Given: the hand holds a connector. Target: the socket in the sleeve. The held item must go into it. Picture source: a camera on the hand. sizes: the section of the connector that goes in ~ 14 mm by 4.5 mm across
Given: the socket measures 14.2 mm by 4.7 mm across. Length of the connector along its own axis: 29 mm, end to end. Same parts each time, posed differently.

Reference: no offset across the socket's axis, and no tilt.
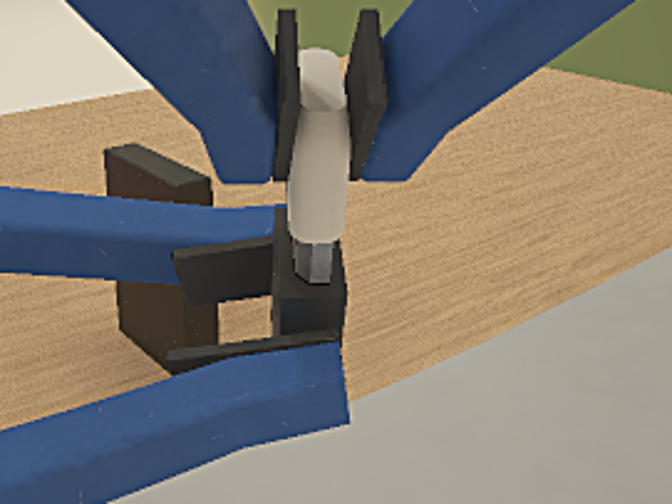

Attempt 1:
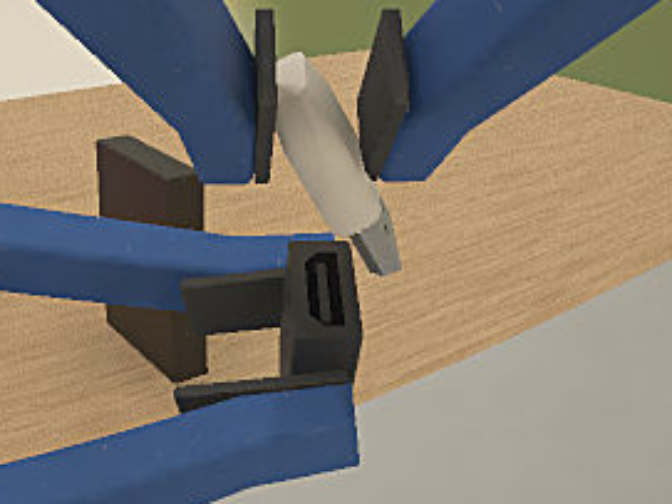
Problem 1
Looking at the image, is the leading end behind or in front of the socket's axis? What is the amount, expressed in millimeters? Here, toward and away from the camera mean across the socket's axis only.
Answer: 4.8 mm behind
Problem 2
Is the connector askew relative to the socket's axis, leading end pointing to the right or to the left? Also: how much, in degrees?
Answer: 32° right
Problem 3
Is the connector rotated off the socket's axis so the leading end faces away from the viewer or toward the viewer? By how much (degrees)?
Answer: 4° toward
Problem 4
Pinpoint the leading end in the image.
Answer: [382, 247]
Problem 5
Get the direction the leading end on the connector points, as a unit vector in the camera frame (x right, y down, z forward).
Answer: [0.50, 0.78, 0.38]
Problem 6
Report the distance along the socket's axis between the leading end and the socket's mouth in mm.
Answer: 4.8 mm

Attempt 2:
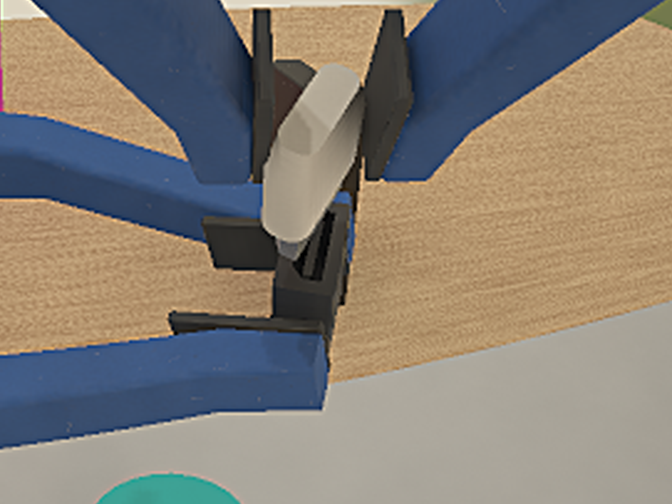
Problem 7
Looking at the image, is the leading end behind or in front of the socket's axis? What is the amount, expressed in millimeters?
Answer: 0.3 mm behind
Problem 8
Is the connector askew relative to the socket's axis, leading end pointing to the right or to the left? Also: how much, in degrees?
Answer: 2° left
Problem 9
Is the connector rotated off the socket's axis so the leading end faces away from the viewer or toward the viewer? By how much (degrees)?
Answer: 16° away
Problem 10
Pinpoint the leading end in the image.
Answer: [305, 218]
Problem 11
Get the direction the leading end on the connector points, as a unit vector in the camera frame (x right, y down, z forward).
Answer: [0.01, 0.53, 0.85]
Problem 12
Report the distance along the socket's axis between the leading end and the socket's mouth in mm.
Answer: 5.1 mm

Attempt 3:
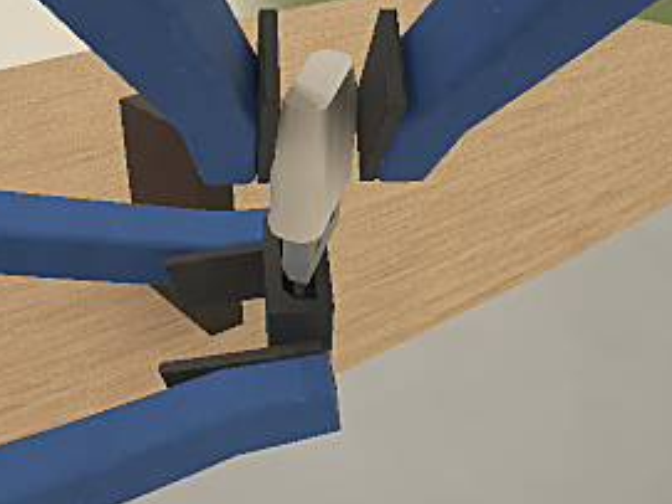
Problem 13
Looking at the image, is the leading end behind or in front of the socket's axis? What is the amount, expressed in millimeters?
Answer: 0.6 mm behind
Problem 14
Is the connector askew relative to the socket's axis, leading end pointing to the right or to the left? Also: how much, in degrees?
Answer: 2° left
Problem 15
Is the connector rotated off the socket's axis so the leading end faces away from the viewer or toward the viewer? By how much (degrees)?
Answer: 3° toward
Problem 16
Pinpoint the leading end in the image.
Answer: [308, 248]
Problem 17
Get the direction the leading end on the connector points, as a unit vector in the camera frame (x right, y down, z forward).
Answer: [0.01, 0.79, 0.61]
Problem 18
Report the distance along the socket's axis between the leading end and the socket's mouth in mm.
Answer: 2.1 mm

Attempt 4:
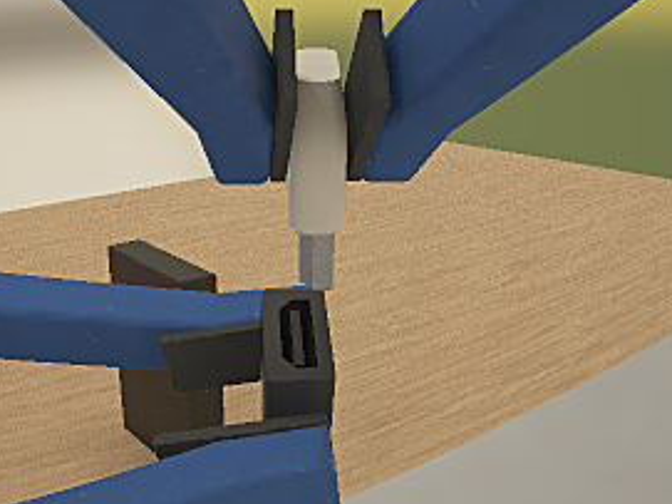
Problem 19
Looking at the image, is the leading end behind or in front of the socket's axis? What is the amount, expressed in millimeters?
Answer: 4.2 mm behind
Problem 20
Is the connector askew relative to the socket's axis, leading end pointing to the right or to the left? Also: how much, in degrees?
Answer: 1° right
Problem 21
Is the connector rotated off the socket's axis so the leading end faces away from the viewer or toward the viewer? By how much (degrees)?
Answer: 8° toward
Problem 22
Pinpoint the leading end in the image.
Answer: [314, 264]
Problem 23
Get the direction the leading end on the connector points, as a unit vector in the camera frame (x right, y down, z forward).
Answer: [0.03, 0.92, 0.38]
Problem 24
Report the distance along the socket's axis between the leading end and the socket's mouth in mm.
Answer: 9.0 mm

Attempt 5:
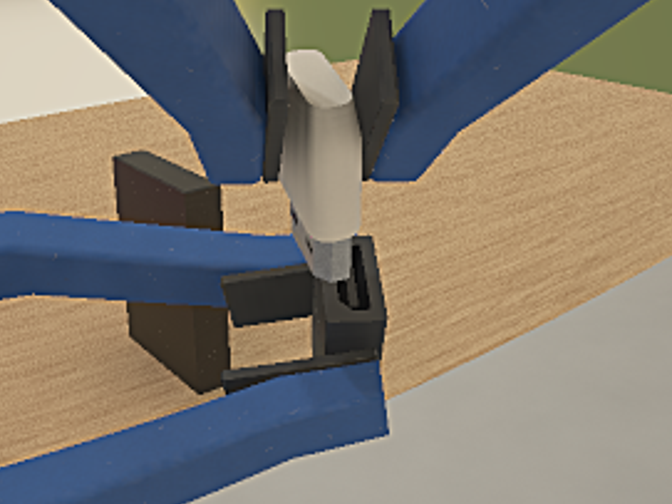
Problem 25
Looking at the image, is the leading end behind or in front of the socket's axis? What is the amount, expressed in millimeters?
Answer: 6.4 mm in front
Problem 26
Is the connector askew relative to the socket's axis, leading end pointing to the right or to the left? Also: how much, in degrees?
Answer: 3° right
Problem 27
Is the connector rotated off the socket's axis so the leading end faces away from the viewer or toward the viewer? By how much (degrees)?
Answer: 1° toward
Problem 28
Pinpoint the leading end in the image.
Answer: [317, 250]
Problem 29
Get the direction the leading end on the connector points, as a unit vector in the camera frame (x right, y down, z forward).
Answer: [0.07, 0.81, 0.58]
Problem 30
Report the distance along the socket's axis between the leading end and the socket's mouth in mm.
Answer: 11.0 mm

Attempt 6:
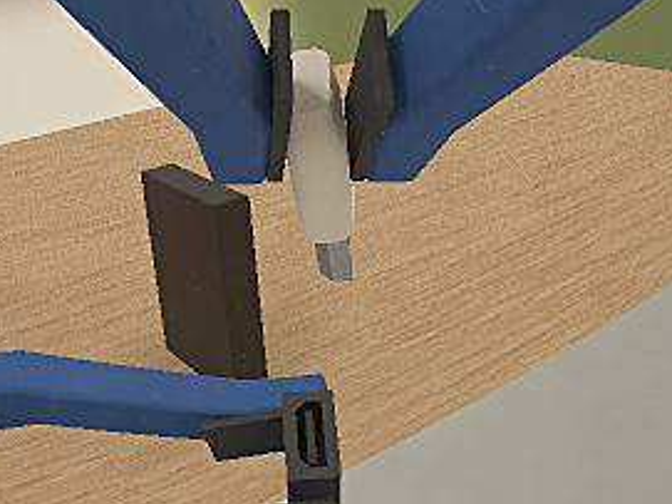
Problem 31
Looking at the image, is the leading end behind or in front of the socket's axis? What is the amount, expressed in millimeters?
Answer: 2.9 mm behind
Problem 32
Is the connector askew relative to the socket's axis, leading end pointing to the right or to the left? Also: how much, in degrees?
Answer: 6° right
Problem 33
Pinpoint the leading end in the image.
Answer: [335, 247]
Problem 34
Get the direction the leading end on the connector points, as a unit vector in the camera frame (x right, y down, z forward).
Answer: [0.20, 0.79, 0.59]
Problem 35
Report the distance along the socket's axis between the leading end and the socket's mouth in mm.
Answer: 41.8 mm

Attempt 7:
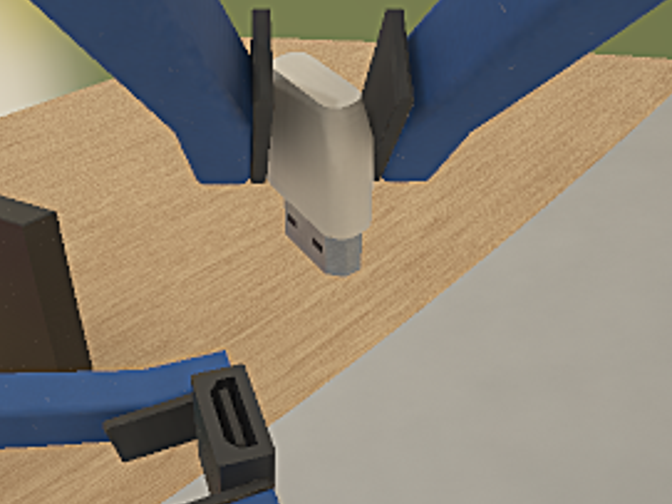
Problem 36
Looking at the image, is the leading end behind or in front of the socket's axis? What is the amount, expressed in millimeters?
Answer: 8.0 mm behind
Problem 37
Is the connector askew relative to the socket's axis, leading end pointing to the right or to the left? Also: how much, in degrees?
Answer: 3° right
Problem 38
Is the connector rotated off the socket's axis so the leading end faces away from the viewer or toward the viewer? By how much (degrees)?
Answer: 0°
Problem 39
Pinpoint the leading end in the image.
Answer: [318, 248]
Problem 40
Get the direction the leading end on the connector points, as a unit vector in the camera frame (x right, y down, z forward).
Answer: [0.08, 0.80, 0.60]
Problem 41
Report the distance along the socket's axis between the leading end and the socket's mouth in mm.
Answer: 28.5 mm
